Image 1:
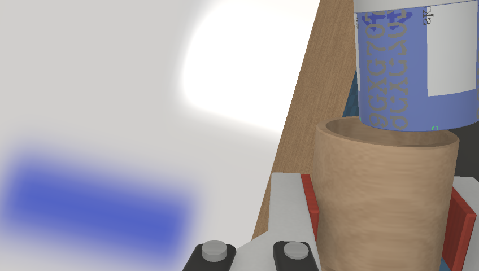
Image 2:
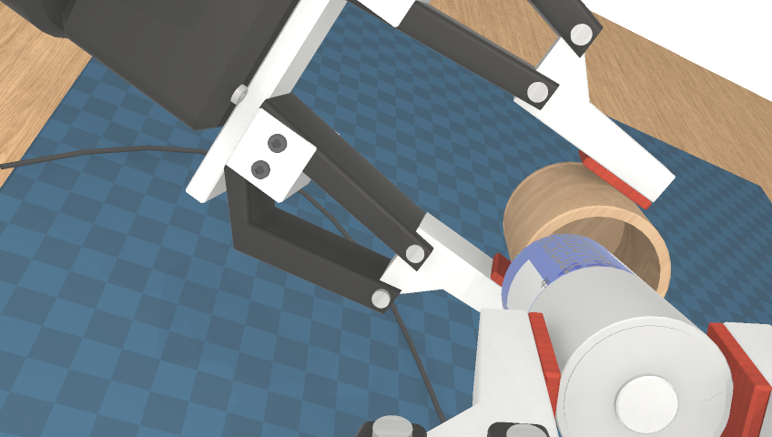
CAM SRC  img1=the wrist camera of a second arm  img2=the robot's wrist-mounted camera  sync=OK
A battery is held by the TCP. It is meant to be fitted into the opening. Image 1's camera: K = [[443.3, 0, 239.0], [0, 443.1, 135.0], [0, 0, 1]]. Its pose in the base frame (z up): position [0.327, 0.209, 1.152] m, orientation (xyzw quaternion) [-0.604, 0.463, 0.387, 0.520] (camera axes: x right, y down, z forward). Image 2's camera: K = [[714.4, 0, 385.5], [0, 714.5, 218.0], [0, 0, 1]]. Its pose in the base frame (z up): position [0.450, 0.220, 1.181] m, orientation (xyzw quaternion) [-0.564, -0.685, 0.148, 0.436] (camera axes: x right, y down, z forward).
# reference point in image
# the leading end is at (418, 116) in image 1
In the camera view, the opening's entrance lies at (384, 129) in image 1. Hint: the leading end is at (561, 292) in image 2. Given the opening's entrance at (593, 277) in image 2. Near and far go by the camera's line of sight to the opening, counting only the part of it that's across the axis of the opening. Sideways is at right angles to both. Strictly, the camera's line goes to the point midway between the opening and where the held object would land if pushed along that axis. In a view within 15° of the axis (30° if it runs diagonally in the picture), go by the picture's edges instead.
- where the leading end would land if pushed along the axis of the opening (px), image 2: (558, 283)
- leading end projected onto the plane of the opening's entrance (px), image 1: (415, 135)

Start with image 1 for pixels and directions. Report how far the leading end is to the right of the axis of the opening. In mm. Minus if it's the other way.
+7
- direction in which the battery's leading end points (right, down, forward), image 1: [0.12, 0.96, 0.26]

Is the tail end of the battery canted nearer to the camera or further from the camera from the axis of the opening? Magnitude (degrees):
4 degrees nearer

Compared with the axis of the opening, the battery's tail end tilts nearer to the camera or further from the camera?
nearer
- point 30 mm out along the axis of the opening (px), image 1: (399, 0)
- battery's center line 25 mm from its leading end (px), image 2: (595, 336)
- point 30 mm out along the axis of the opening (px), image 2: (629, 349)

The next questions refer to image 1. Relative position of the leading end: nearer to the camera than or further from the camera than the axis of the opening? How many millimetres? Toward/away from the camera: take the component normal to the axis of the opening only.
3 mm nearer

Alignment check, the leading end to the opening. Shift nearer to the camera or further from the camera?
further

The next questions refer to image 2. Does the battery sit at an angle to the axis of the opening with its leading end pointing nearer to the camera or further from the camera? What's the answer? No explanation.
further
